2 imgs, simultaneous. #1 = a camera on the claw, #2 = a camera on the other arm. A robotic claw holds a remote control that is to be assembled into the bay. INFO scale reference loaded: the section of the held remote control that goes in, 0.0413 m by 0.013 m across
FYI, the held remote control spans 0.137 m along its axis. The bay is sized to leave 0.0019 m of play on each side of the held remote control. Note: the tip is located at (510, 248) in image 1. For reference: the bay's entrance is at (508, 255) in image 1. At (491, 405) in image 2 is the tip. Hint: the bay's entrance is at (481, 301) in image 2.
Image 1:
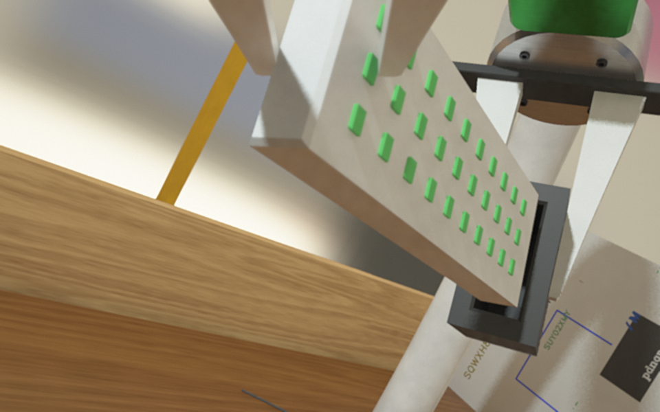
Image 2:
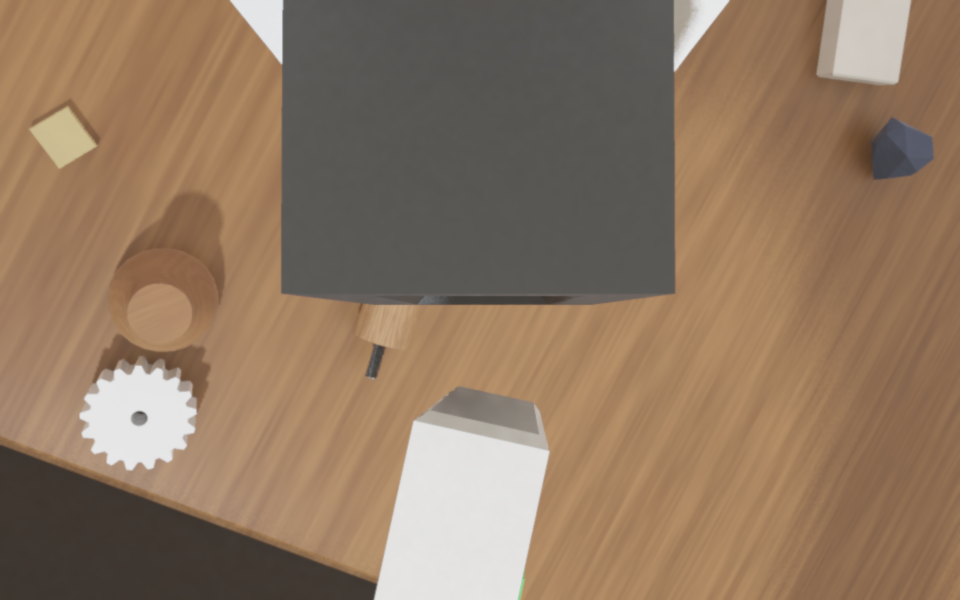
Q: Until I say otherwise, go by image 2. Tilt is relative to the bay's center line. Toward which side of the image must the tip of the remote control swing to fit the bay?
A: Left
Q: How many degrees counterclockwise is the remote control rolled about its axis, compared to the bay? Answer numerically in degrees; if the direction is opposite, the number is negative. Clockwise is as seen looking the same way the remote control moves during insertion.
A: 2
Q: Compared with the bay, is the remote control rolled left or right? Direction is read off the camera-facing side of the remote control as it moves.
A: left
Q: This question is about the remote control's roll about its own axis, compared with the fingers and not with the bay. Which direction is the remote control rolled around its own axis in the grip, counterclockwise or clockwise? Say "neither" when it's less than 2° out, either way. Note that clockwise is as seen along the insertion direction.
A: clockwise
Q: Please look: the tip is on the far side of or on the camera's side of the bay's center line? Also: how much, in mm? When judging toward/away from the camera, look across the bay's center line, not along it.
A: 0.3 mm to the camera's side
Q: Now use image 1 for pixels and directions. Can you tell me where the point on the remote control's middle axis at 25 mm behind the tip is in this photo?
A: (490, 227)
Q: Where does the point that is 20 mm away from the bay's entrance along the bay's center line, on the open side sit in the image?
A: (505, 243)
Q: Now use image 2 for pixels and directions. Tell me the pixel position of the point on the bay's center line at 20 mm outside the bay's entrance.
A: (481, 470)
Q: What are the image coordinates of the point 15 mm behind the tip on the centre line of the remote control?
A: (464, 531)
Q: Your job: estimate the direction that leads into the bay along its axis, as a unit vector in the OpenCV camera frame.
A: [0.00, -1.00, 0.02]
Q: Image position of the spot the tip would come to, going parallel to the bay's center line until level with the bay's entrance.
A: (491, 301)
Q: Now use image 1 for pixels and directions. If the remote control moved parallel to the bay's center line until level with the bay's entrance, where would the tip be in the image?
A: (512, 255)
